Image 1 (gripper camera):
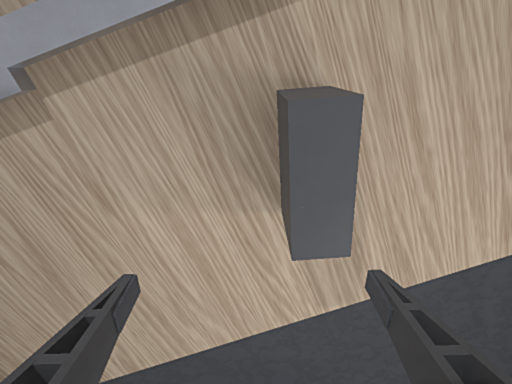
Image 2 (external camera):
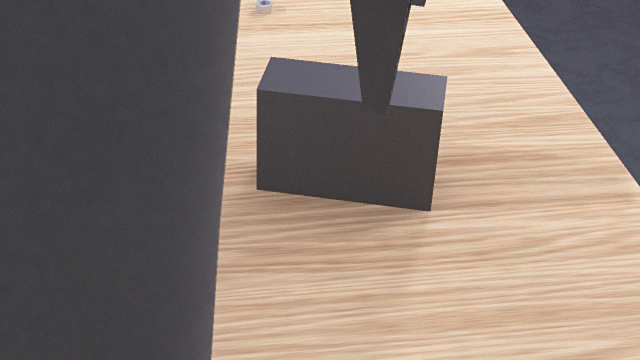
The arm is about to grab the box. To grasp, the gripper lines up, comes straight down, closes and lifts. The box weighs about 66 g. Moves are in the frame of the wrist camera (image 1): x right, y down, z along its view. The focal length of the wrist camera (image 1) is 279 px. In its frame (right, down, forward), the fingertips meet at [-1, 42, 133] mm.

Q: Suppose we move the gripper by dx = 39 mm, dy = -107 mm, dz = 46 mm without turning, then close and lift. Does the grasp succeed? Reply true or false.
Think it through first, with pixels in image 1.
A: Open fingertips: [230, 92] and [398, 90]
Their height above the table: 26 mm
Way in: clear.
The fingers overlap it by 41 mm from their tips.
Width at the pads: 38 mm
Once gripped, the pads press on it head-on.
Weight: about 66 g
Center of mass: [311, 169], 50 mm horizontally from the middle of where it's gripped
The pads can hold that.
Answer: true

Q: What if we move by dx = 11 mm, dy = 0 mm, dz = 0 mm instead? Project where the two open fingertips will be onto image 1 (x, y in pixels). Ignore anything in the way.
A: [162, 282] and [388, 278]

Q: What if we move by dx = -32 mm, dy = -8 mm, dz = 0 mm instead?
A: [72, 266] and [299, 262]

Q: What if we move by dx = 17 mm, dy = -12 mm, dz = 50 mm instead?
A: [197, 238] and [361, 236]

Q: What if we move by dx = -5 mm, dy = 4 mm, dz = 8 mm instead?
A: [136, 285] and [350, 281]

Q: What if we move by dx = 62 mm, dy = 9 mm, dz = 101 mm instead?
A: [264, 254] and [392, 251]

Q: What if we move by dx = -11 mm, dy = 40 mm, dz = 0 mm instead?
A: [115, 366] and [342, 360]

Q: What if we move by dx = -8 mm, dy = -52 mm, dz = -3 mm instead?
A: [119, 172] and [351, 169]

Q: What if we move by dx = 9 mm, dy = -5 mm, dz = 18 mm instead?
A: [169, 262] and [368, 258]
